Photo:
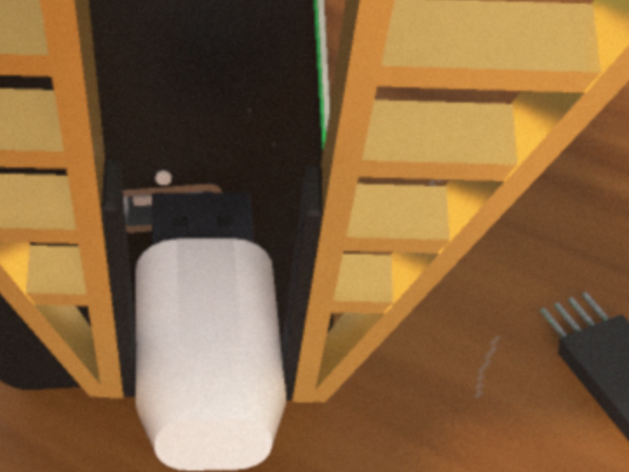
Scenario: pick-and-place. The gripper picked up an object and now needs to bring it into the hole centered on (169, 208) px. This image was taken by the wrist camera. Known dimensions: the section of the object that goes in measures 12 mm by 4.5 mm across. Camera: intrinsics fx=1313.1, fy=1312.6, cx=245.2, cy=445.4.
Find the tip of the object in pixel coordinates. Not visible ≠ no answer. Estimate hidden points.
(200, 206)

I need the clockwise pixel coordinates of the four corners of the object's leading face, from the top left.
(151, 191), (250, 190), (248, 220), (152, 220)

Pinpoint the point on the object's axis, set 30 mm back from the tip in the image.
(210, 381)

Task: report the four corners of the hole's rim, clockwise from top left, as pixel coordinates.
(119, 196), (213, 189), (218, 219), (126, 226)

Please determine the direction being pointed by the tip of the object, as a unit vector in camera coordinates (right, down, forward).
[-0.06, -0.75, 0.66]

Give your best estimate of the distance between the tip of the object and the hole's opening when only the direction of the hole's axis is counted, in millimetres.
13.4 mm

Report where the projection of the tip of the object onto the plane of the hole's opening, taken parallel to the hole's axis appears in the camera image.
(202, 137)

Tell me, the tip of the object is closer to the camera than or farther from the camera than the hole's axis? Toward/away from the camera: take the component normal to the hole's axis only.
closer

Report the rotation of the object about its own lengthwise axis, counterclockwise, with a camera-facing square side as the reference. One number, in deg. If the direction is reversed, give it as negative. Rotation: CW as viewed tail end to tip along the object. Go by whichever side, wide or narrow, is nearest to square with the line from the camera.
-3

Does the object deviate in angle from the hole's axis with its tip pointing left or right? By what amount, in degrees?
left, 3°

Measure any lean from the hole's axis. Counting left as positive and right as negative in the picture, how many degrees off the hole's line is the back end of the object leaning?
-3°

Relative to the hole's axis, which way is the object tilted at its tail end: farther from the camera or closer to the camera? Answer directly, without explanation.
closer

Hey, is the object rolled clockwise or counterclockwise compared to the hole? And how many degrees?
clockwise, 7°

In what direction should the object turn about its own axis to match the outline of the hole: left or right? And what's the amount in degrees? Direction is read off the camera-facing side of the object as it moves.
left, 7°

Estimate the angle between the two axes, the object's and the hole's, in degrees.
4°

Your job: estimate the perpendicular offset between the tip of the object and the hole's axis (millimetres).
12.8 mm
